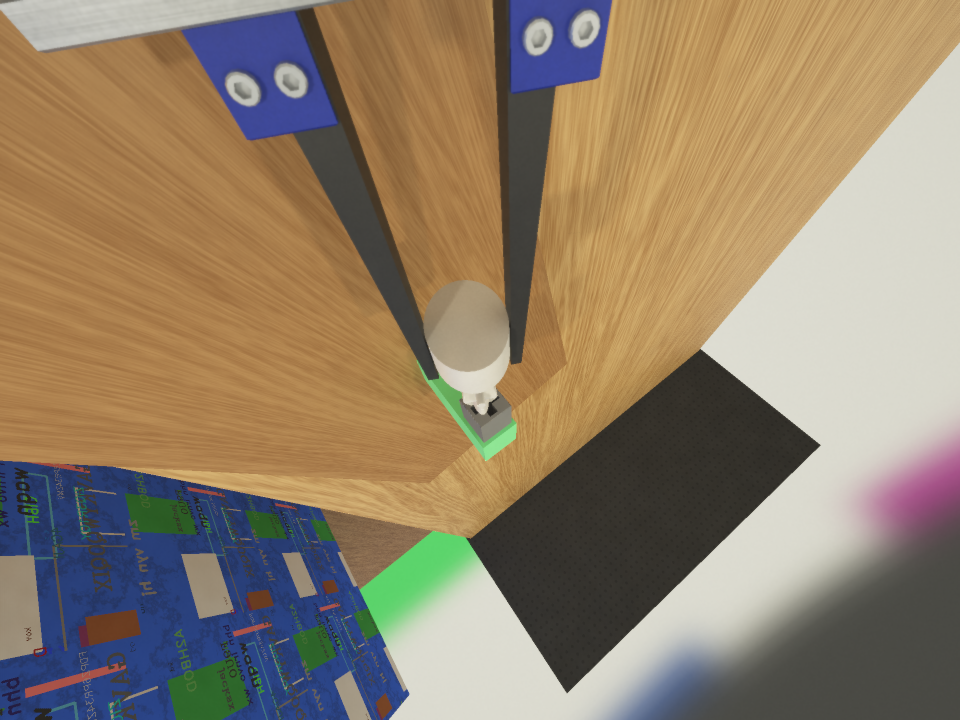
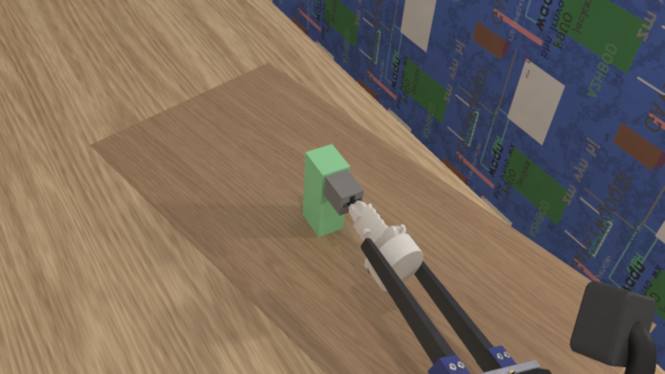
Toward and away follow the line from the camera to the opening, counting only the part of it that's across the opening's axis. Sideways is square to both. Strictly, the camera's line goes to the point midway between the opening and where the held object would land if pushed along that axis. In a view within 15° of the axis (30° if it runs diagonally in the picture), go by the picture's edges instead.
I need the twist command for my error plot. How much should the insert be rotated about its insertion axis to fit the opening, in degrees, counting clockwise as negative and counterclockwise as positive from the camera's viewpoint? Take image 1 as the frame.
26°

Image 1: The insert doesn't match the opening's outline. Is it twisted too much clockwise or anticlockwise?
clockwise

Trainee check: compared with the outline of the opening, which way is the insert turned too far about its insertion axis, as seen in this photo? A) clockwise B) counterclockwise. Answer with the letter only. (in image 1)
A

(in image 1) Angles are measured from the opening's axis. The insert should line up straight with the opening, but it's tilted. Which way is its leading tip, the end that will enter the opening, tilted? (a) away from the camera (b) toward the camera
b

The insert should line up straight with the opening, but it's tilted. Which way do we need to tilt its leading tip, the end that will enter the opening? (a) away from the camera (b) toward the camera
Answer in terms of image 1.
a

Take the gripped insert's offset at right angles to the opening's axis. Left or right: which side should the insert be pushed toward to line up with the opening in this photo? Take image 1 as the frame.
right

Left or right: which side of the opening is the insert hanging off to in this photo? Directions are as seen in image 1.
left
